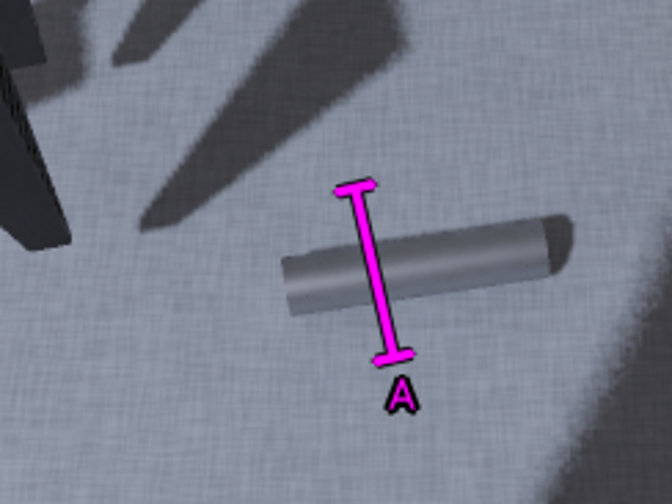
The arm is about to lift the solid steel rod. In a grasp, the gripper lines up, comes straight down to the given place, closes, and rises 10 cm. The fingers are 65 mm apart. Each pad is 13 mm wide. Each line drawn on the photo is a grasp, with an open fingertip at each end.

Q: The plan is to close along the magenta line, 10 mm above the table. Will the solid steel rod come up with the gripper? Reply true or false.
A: true
